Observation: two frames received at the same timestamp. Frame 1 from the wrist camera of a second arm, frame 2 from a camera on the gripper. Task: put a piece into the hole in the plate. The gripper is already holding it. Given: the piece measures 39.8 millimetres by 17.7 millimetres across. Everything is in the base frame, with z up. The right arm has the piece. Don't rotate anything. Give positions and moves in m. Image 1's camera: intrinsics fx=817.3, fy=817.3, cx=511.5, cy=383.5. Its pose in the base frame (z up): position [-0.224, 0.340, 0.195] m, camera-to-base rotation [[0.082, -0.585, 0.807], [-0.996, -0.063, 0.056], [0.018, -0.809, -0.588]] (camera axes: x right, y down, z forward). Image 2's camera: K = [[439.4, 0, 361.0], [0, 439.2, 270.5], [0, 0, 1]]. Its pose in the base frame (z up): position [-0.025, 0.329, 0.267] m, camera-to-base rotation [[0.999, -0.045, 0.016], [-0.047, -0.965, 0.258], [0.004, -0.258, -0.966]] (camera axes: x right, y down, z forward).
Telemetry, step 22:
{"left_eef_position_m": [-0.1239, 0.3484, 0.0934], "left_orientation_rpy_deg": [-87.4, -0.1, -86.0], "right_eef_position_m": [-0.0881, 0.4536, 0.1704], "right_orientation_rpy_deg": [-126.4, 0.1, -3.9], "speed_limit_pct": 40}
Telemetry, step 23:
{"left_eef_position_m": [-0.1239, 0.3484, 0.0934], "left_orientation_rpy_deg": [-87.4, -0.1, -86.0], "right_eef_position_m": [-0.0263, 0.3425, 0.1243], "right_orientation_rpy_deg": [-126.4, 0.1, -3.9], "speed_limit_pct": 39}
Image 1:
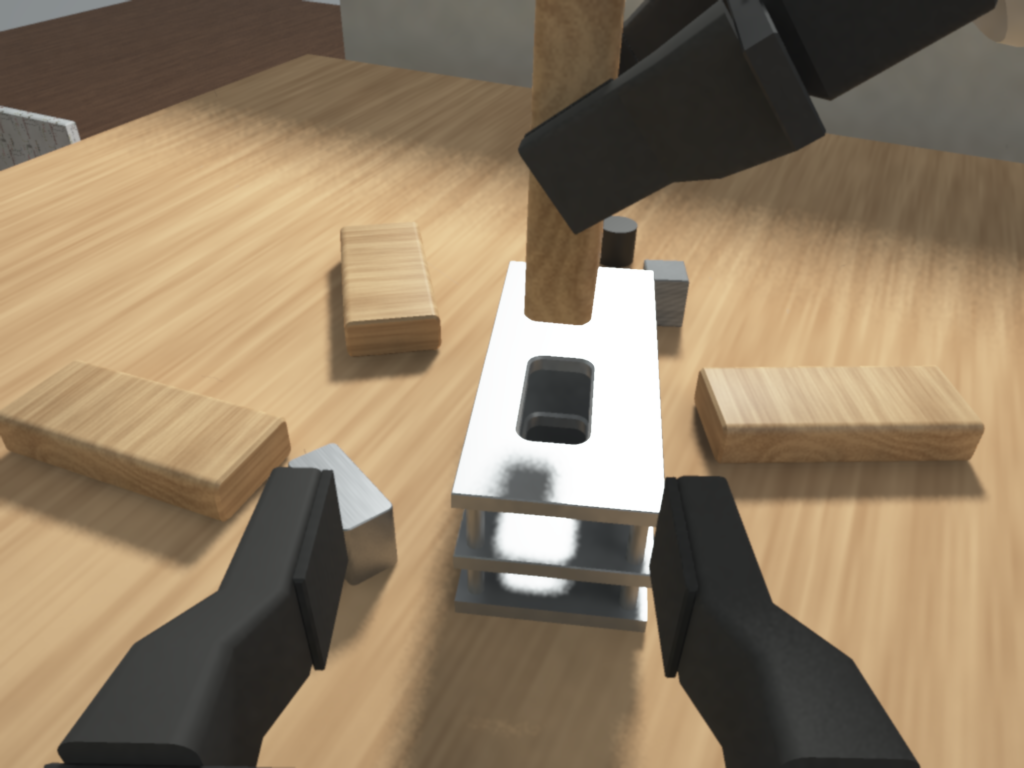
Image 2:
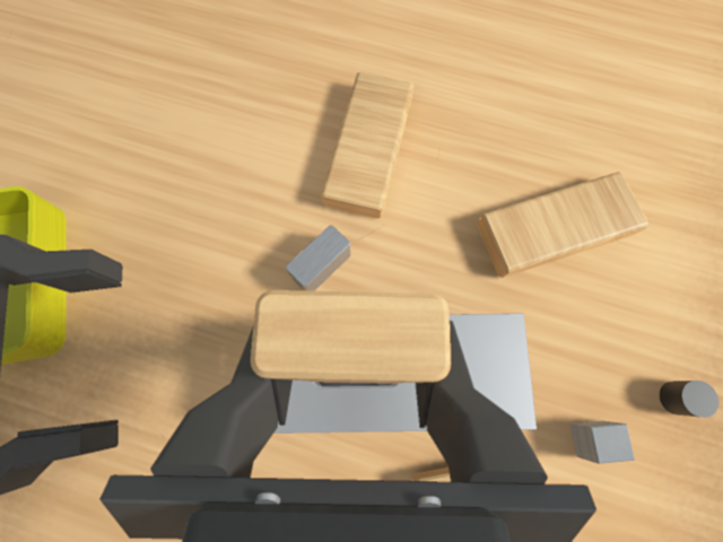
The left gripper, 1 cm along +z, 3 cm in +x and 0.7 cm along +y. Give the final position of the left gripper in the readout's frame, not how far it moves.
[-0.0939, 0.3554, 0.1034]

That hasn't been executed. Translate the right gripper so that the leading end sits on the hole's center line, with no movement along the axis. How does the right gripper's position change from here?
[-0.0001, -0.0001, 0.0000]
